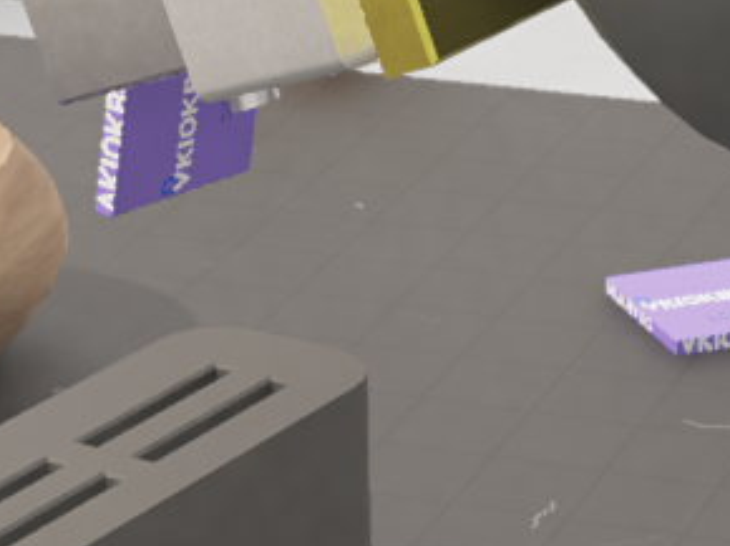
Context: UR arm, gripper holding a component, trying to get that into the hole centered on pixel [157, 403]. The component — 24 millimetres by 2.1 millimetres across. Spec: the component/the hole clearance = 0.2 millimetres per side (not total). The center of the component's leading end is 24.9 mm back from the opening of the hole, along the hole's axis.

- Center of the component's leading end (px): [173, 191]
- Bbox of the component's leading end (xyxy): [94, 166, 249, 218]
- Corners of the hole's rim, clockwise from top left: [77, 441], [215, 364], [233, 368], [96, 445]
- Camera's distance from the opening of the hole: 42.0 cm
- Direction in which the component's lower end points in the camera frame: [-0.14, 0.94, 0.31]
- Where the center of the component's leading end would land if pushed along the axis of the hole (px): [183, 412]

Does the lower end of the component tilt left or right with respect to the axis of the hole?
Left

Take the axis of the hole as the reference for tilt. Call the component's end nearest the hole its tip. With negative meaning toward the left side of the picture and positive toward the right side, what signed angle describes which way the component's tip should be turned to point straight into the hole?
+8°

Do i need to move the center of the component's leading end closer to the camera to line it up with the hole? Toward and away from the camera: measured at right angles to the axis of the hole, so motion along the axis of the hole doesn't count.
No
